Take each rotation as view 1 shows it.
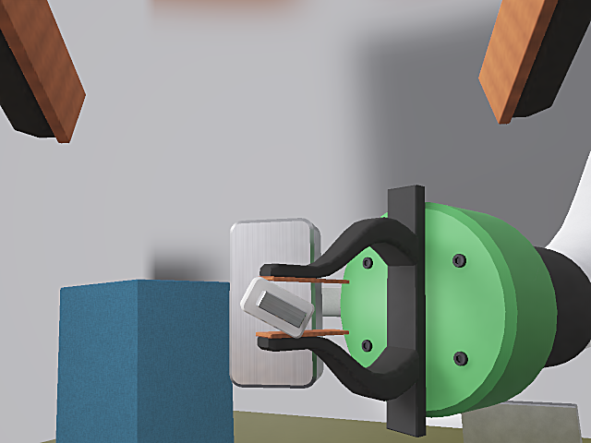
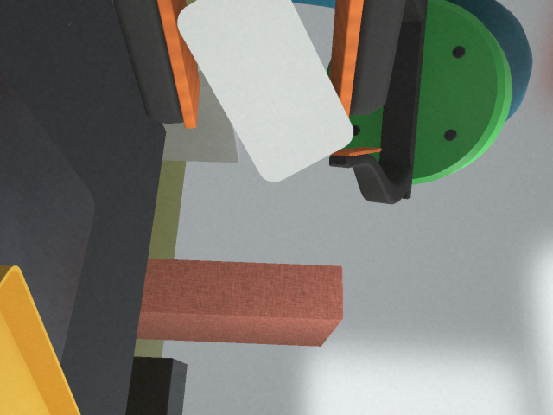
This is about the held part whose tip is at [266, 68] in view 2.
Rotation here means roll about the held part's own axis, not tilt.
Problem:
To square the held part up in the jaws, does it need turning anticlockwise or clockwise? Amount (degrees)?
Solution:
26 deg anticlockwise

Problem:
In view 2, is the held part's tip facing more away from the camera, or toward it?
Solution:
away

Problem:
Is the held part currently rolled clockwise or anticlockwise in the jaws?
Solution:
clockwise
